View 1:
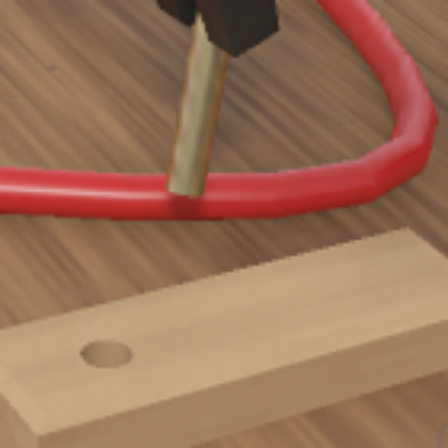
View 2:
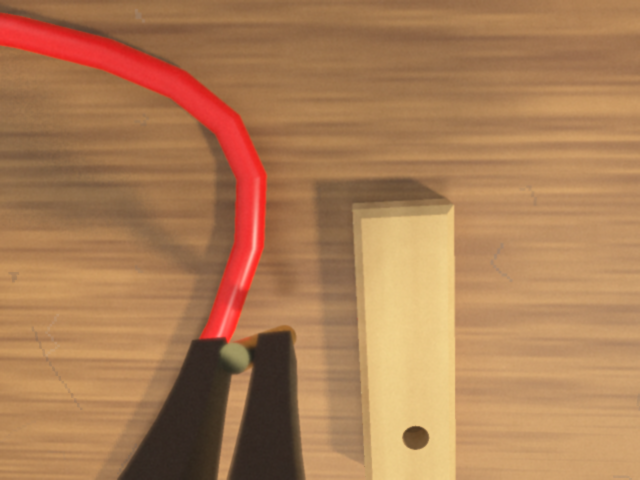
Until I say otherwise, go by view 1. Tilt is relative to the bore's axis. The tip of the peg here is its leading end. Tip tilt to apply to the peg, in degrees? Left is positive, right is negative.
-8°

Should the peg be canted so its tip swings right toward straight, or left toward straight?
Right

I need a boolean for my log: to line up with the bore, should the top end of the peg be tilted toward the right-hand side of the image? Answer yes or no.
no

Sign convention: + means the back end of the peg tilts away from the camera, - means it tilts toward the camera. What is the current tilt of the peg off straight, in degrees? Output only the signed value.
+17

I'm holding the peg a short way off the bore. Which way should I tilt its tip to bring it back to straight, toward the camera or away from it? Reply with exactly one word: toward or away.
away

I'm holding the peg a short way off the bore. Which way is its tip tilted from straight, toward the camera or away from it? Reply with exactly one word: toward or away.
toward

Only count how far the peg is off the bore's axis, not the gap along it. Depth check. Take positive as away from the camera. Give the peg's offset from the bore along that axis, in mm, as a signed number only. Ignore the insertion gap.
+35.9

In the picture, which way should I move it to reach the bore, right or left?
left
